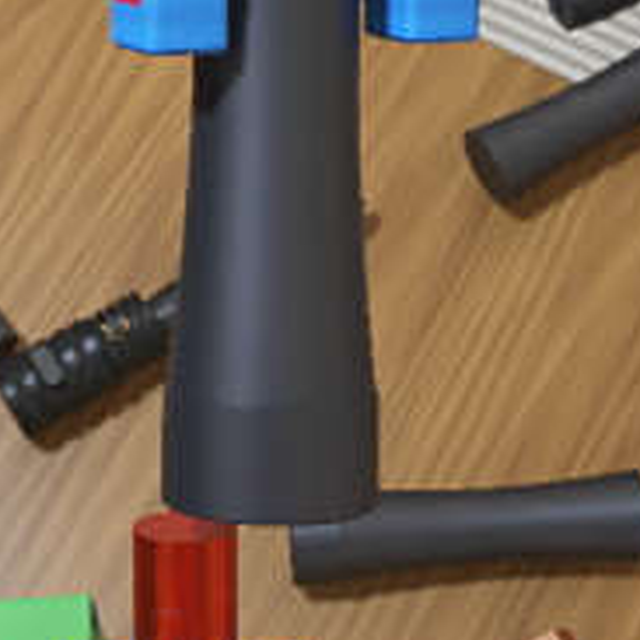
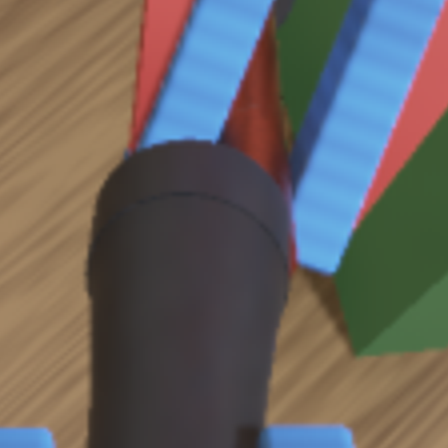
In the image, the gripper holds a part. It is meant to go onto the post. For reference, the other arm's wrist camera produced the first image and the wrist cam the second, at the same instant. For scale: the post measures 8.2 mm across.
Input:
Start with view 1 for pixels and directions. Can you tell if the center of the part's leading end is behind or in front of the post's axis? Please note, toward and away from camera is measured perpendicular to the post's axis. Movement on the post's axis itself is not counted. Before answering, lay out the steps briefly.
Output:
View 1: leading end at (269, 503), post at (185, 526)
View 2: leading end at (191, 222), post at (250, 256)
Let g be the gap along the axis, d the offset away from view 1's camera, and s the offset to the right in view 1
s ≈ 6.5 mm
In view 1 it looks 1.7 mm out along the axis: 0.95 g + 0.3 d - 0.01 s = 1.7
In view 2 it looks -3.1 mm out along the axis: 0.49 g + 0.78 d - 0.39 s = -3.1
Solving: g = 2.6 mm, d = -2.4 mm
Answer: In front

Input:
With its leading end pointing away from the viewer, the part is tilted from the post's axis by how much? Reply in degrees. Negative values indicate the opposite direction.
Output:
-5
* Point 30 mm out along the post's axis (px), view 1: (185, 144)
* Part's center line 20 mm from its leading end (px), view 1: (273, 243)
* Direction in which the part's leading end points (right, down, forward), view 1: [-0.01, 1.00, 0.01]
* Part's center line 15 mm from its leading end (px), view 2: (183, 326)
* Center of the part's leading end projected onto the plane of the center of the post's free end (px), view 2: (191, 208)
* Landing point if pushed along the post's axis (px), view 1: (269, 535)

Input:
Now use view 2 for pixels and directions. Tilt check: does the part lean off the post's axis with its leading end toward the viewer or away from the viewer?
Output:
Toward

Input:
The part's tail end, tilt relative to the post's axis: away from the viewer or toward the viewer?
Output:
Away
